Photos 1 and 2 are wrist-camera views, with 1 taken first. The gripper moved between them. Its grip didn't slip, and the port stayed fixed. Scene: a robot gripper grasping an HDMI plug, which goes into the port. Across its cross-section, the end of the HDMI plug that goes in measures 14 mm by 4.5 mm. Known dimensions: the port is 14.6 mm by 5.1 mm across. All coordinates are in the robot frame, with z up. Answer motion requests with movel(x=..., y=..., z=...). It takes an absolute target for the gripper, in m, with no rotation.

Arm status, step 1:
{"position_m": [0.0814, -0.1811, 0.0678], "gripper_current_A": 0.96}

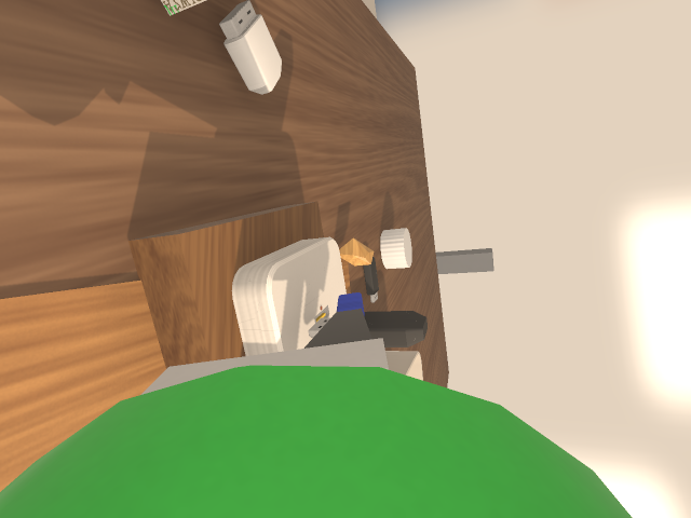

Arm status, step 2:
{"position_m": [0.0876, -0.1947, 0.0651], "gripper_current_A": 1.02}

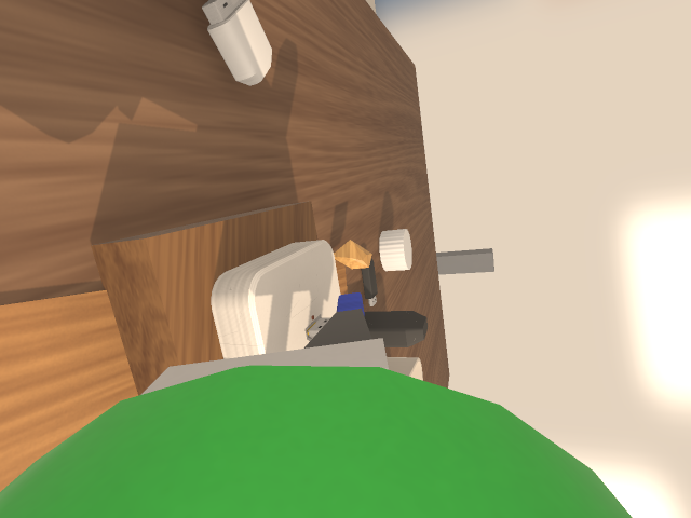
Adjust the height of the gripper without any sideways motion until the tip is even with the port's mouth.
movel(x=0.0876, y=-0.1947, z=0.0649)
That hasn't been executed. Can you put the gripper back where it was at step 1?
movel(x=0.0814, y=-0.1811, z=0.0678)
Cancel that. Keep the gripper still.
movel(x=0.0876, y=-0.1947, z=0.0651)
